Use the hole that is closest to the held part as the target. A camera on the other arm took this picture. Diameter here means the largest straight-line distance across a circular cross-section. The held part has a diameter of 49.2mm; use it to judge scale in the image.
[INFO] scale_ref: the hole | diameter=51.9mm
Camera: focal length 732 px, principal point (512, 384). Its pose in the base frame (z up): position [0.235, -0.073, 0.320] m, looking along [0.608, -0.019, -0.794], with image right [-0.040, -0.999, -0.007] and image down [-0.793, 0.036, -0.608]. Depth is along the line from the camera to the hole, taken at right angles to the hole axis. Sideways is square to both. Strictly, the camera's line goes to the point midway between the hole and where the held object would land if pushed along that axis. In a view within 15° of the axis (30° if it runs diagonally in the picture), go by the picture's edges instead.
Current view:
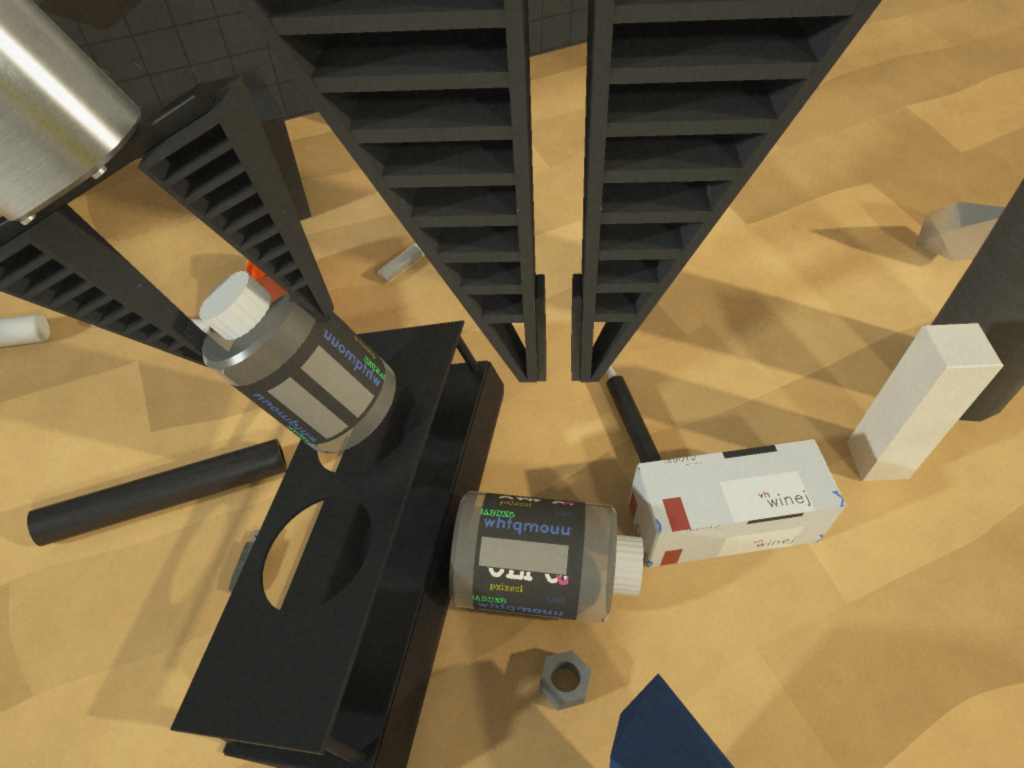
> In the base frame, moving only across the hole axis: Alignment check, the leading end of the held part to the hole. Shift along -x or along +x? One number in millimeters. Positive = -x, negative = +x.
1.9
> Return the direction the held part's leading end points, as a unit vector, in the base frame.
[-0.08, -0.48, -0.87]
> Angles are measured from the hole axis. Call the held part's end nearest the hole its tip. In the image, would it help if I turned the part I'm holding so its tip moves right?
No
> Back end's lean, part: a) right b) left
b
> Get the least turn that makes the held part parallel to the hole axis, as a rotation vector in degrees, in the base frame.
[8, 0, -1]
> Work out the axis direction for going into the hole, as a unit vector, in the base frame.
[-0.09, -0.36, -0.93]
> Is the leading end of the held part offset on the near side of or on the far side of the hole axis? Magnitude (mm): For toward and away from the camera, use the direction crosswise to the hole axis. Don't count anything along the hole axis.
Far side, 1.5 mm
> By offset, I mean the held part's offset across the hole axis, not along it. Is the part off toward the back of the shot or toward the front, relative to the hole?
Toward the back
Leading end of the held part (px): (353, 408)
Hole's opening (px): (364, 425)
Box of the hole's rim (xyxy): [315, 381, 415, 473]
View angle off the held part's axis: 56°
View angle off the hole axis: 50°
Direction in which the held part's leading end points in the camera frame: [0.49, 0.58, 0.65]
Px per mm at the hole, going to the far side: 1.4
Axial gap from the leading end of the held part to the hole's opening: 10.2 mm
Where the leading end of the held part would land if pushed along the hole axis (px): (365, 422)
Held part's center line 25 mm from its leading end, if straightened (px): (323, 373)
